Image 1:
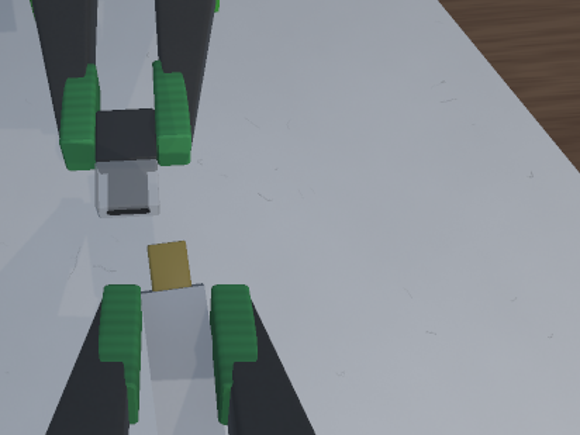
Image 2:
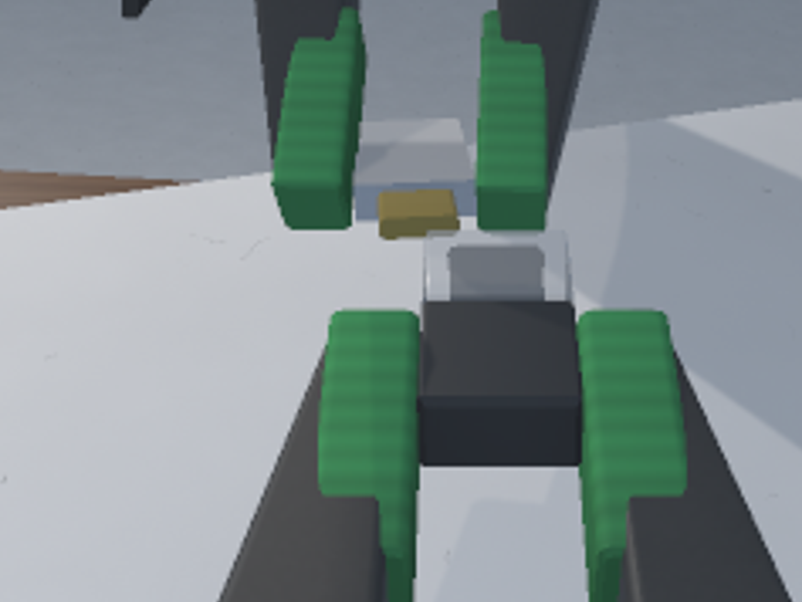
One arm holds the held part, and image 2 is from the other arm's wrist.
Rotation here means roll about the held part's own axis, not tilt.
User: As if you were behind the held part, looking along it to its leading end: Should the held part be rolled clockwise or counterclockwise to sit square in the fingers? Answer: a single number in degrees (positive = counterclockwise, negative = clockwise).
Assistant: +2
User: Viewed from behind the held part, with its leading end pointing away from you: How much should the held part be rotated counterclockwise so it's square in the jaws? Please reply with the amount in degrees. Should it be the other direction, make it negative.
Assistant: +2
